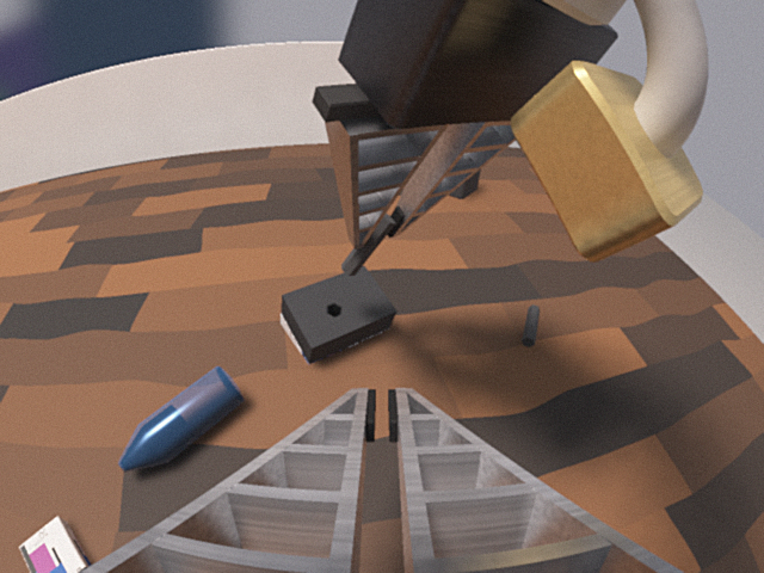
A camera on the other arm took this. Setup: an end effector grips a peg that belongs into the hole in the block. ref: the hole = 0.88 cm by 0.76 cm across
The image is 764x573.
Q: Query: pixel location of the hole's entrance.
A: (334, 309)

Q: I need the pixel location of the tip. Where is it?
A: (347, 270)

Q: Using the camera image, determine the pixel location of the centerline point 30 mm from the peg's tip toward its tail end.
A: (384, 223)

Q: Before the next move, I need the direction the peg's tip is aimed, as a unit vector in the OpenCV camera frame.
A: [-0.58, 0.69, 0.44]

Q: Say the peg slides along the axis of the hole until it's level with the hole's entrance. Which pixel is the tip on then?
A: (339, 304)

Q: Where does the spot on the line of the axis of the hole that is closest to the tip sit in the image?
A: (342, 276)

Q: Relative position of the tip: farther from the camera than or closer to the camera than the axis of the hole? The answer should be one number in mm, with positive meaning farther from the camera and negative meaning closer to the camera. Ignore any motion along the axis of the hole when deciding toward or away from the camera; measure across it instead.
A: 4.4

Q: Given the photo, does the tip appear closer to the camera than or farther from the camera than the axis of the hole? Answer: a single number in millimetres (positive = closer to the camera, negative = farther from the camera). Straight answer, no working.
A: -4.4

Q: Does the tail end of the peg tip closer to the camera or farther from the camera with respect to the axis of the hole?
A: farther

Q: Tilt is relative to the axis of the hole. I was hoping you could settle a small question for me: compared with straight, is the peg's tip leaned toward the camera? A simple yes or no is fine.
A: Yes

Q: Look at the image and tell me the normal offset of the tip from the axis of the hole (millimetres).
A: 4.7 mm
